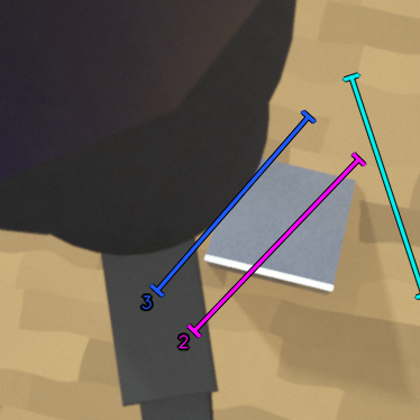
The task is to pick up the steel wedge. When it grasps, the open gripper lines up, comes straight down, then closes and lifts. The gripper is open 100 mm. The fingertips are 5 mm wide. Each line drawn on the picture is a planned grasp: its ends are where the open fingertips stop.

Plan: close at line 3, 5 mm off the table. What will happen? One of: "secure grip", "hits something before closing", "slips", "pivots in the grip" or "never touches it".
slips
